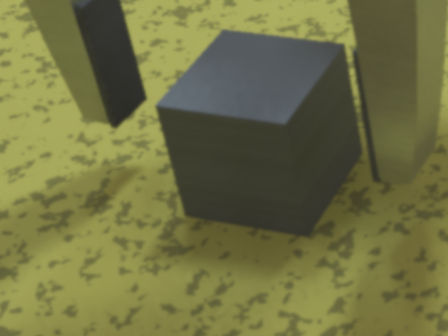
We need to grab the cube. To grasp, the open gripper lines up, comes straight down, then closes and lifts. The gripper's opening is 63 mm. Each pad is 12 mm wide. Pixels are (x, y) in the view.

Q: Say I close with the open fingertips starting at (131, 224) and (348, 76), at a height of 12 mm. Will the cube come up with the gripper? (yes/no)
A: yes
